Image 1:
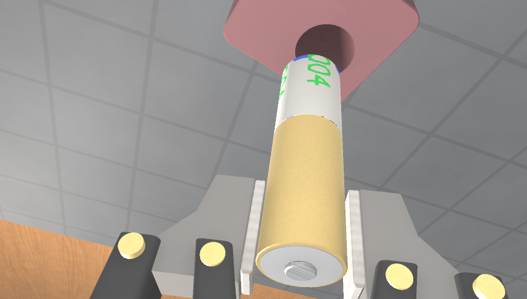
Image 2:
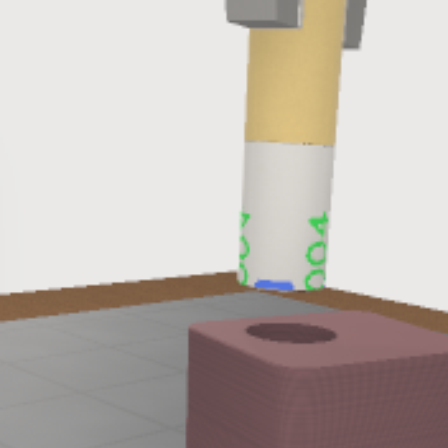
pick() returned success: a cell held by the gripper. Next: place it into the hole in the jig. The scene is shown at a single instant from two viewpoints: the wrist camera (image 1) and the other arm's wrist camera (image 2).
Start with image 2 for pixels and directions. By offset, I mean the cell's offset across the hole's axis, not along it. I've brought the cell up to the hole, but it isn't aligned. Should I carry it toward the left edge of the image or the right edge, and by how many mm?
The right edge, 2.7 mm
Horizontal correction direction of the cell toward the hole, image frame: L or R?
R
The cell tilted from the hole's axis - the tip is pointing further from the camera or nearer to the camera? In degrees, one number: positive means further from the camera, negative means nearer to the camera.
-1
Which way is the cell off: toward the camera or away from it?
Away from the camera, 5.5 mm.
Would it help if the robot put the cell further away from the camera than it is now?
No
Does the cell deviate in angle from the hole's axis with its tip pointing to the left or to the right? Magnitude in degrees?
0 degrees
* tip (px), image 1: (310, 79)
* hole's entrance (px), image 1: (324, 52)
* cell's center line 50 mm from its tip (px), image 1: (304, 206)
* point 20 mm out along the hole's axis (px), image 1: (325, 88)
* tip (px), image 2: (281, 285)
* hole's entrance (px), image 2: (291, 332)
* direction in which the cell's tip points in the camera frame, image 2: [-0.06, 0.95, 0.32]
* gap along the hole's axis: 0.0088 m
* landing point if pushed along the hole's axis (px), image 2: (278, 326)
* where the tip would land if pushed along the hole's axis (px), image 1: (311, 63)
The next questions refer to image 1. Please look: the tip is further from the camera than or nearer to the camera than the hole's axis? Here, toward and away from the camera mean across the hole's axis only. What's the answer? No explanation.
further
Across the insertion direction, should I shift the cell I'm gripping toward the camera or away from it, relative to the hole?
I should shift it toward the camera.
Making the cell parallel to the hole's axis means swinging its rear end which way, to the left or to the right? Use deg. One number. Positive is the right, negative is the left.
1
